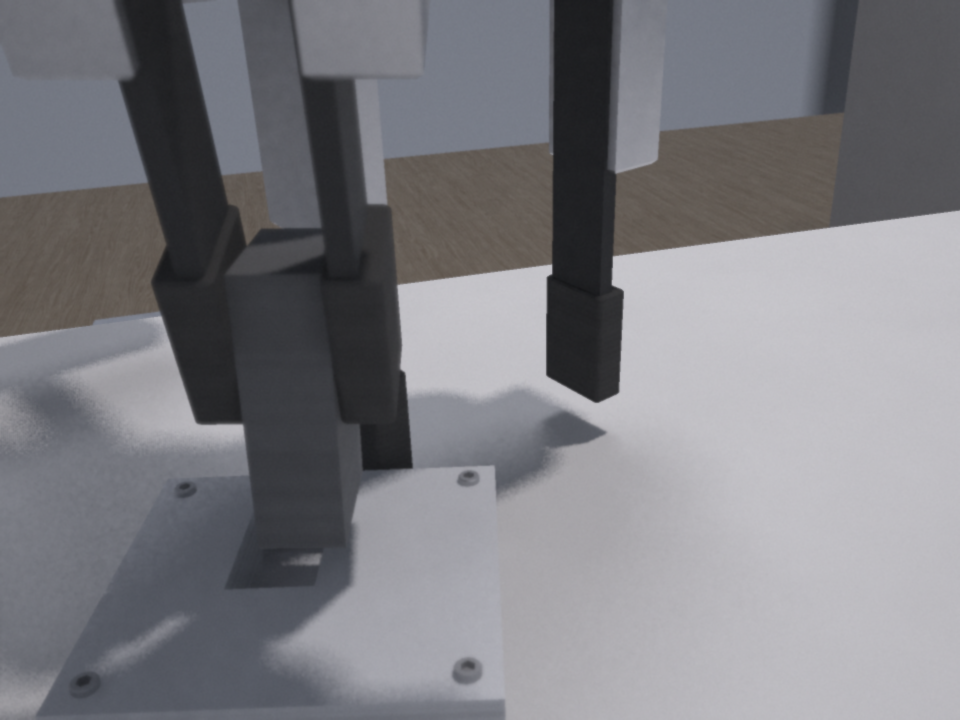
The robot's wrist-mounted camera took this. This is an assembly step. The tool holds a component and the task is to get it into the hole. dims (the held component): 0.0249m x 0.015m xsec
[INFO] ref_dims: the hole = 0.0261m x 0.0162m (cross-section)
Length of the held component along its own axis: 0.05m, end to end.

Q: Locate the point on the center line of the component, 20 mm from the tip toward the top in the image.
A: (305,412)
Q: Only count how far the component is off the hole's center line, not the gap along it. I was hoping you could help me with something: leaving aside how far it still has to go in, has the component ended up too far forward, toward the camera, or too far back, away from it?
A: forward
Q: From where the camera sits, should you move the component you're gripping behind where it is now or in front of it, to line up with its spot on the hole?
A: Behind
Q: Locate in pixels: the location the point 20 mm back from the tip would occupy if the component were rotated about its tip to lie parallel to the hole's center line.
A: (300,413)
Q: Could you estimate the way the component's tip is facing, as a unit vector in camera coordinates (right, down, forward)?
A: [0.00, 0.91, 0.41]
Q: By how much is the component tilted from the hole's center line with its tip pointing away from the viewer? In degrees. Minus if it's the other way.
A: -0.5
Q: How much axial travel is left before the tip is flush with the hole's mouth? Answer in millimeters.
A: 9 mm
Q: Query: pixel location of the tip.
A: (314,508)
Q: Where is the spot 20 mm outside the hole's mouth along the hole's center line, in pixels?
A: (268,453)
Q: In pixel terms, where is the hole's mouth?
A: (283,542)
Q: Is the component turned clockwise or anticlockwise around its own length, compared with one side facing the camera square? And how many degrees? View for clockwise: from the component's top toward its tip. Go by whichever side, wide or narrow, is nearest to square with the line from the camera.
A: 12.1° clockwise
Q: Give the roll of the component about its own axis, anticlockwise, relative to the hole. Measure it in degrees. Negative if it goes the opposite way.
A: -0.1
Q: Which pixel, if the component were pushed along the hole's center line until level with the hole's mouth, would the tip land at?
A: (320,547)
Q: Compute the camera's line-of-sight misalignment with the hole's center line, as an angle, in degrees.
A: 54.6
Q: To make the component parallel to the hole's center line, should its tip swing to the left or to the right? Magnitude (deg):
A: 2.5° right
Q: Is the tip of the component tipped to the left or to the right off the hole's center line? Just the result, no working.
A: Left
